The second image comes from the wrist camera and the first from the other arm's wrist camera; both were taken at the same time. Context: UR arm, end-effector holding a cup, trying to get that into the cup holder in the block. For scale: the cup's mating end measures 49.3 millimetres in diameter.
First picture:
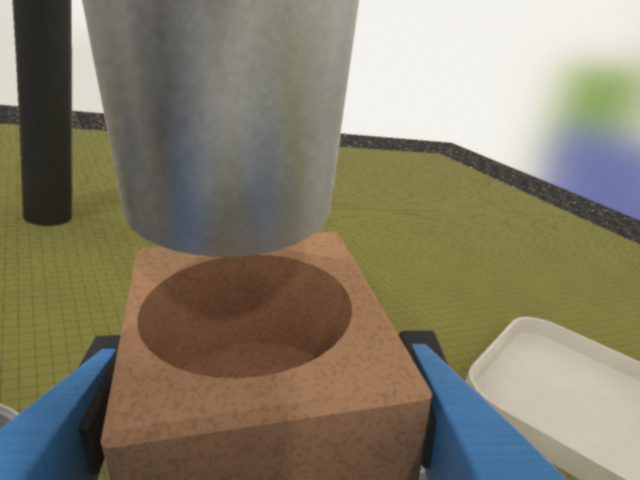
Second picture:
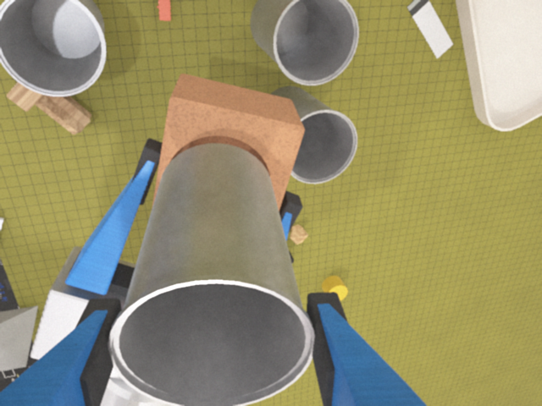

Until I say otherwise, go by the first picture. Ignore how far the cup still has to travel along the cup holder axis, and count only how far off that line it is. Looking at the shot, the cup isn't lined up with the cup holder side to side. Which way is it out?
Left
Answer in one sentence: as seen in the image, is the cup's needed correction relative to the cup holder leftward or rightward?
Its needed correction is rightward.
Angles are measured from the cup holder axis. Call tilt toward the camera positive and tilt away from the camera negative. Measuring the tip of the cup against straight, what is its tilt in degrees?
-5.6°
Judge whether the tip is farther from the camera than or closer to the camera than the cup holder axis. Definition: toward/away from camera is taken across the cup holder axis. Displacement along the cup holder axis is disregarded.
Farther
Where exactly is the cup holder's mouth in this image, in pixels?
(246,305)
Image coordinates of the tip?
(229,199)
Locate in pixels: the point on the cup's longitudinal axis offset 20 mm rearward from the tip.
(227,120)
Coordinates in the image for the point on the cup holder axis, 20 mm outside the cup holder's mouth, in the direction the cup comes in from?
(242,233)
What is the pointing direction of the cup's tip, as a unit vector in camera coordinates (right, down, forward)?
[-0.06, 0.84, 0.53]
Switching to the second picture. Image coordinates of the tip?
(216,193)
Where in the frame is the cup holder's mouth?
(218,186)
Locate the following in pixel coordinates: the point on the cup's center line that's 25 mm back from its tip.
(215,229)
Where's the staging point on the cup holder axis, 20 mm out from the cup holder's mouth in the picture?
(217,205)
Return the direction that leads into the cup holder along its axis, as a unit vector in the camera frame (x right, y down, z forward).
[-0.06, -0.49, 0.87]
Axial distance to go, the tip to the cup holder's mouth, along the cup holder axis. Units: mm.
25.1 mm
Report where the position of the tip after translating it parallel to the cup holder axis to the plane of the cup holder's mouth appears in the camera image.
(217,169)
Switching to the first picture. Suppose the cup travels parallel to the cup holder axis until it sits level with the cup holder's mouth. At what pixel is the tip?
(235,287)
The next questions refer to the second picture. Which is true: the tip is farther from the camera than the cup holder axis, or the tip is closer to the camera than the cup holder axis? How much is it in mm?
9.0 mm closer
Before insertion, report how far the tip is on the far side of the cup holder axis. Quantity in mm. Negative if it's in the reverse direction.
-9.0
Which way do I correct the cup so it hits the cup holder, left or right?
right
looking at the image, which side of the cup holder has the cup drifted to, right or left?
left
